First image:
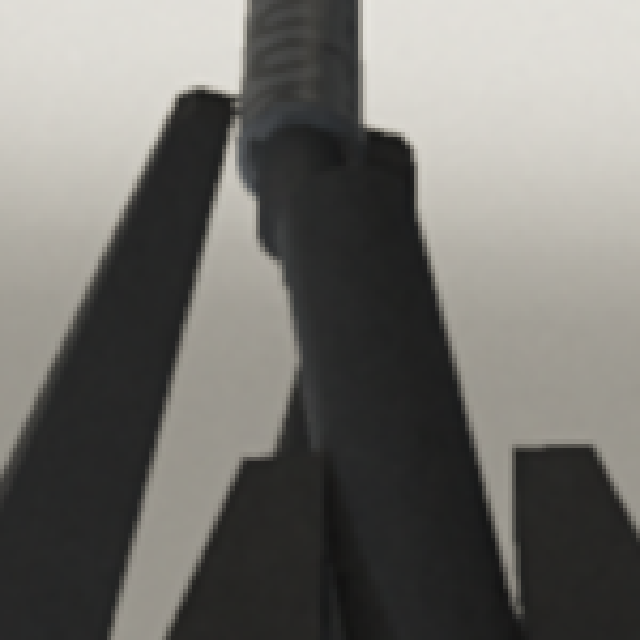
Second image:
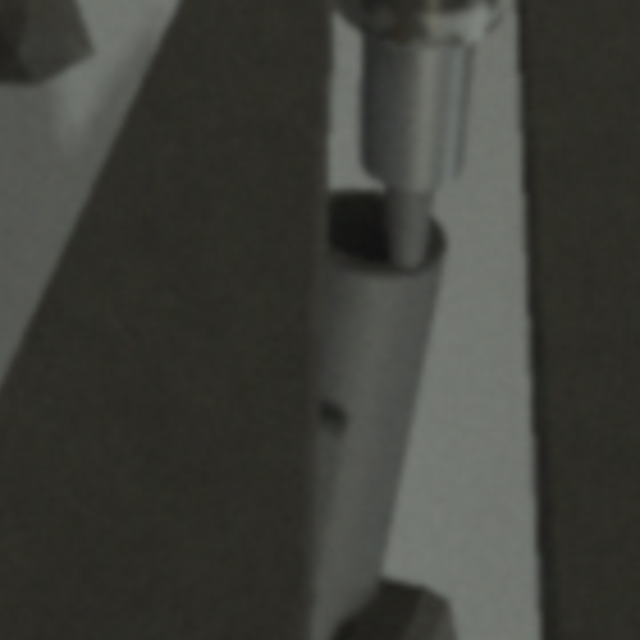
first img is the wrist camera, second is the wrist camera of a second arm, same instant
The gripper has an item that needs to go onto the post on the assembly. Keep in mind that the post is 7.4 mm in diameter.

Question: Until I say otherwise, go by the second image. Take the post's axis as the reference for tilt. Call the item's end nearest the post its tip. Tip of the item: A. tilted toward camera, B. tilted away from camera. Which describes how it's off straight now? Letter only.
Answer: B
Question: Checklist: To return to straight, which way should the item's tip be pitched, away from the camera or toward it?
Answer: The tip should be pitched 2° toward the camera.
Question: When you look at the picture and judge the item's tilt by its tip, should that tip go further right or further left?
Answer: The tip should go further left.
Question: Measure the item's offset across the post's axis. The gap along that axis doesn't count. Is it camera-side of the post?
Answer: No.
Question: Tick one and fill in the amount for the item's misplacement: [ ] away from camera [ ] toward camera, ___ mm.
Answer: Away from camera, 7 mm
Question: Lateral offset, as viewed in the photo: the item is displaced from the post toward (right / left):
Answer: Left
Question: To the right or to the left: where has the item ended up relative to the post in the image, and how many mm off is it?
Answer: To the left, 2 mm
